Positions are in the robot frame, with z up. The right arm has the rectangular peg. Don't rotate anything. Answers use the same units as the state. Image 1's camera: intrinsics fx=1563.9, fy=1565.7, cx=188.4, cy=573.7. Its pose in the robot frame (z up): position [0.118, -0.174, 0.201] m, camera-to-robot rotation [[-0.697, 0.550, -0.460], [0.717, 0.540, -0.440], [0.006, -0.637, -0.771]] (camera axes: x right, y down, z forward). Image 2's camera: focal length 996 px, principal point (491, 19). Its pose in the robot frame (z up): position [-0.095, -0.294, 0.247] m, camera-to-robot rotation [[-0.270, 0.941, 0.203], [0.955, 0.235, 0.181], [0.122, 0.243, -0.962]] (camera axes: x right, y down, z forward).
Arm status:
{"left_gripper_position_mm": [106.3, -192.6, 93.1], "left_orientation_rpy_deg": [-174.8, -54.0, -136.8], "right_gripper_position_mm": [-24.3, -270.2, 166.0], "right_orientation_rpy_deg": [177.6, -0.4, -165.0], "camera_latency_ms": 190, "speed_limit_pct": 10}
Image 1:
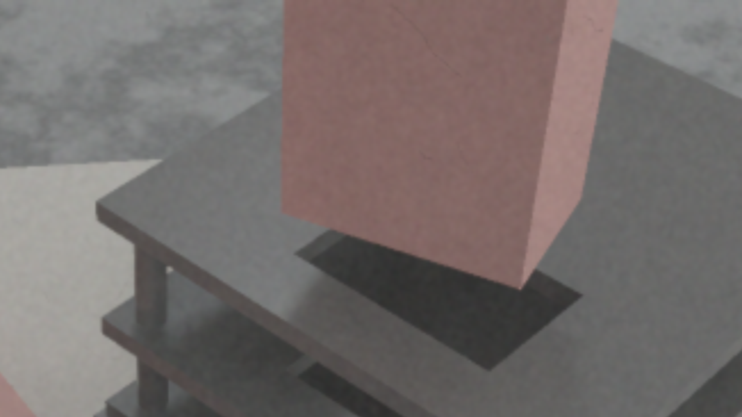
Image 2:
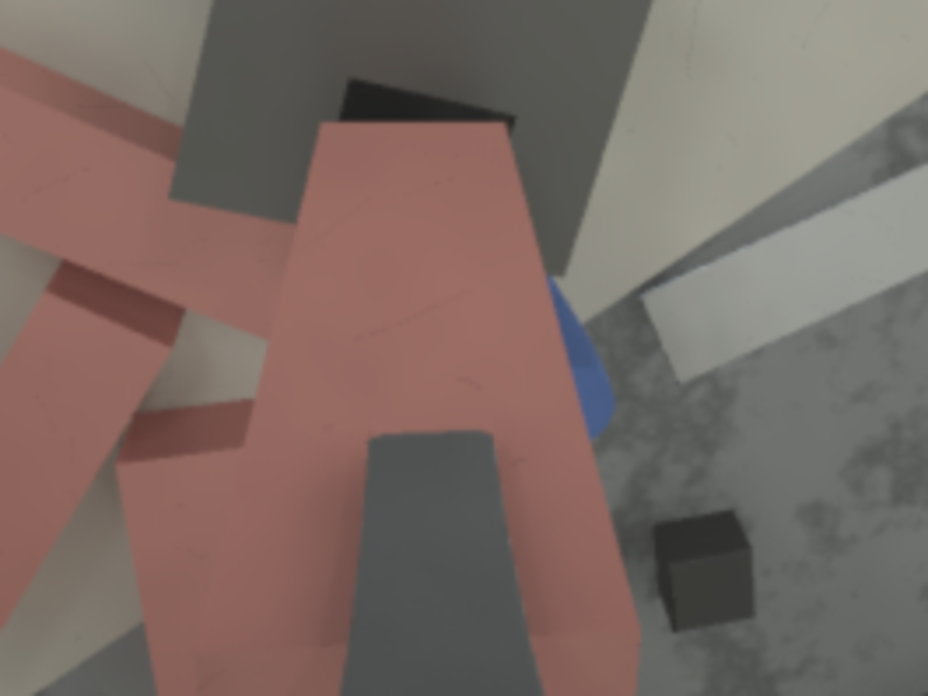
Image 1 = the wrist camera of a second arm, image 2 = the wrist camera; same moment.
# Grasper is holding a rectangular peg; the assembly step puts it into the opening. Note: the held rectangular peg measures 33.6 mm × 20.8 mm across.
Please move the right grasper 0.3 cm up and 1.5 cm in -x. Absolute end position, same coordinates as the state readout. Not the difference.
[-39.3, -270.2, 169.0]
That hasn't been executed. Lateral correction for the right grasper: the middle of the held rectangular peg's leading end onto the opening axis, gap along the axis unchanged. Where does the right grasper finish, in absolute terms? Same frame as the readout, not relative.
[-25.9, -268.6, 166.0]
